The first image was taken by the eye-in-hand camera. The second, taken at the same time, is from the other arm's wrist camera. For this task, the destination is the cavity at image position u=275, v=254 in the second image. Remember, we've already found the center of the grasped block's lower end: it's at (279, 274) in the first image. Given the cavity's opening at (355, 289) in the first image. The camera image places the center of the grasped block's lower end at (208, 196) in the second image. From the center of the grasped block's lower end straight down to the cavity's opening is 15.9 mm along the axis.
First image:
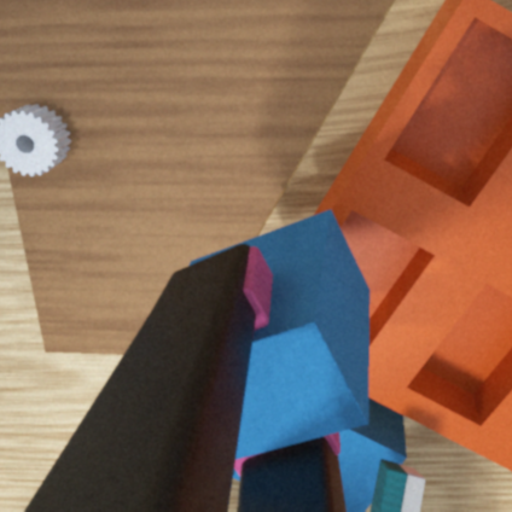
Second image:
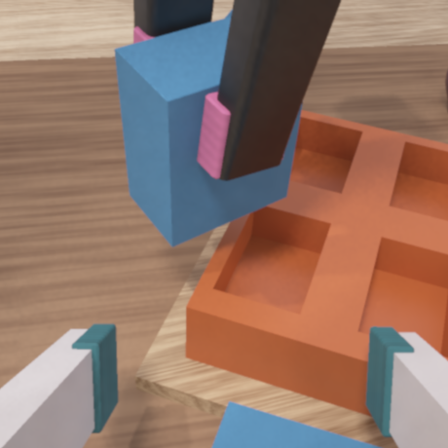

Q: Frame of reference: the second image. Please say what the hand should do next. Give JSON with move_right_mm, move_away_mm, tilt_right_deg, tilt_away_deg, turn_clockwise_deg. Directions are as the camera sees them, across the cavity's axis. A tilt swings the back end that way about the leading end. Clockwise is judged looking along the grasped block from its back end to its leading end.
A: {"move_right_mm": 23.8, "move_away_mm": -7.2, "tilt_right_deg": 0, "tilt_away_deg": 3, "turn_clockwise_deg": -37}

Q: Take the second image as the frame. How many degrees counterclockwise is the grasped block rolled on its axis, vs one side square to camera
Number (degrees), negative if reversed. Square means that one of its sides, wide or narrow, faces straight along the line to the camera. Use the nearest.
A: +34
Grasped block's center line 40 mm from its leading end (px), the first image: (254, 370)
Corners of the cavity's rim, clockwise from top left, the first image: (351, 209), (435, 255), (358, 362), (280, 321)
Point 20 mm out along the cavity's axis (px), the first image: (354, 326)
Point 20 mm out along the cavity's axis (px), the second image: (283, 208)
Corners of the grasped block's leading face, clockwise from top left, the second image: (129, 195), (240, 152), (286, 197), (172, 247)
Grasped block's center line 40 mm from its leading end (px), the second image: (212, 86)
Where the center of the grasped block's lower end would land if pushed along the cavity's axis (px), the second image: (207, 232)
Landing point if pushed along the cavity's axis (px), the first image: (286, 249)

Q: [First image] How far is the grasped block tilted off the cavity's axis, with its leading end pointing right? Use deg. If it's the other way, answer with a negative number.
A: 0

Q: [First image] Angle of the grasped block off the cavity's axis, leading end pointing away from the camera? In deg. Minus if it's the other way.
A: -3
